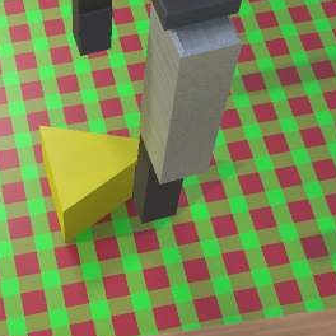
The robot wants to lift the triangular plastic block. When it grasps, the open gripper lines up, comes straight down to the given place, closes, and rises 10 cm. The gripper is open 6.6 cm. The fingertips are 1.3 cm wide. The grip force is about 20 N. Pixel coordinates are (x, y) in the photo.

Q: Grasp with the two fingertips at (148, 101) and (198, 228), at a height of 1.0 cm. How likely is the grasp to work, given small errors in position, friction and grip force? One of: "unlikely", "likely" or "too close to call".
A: too close to call
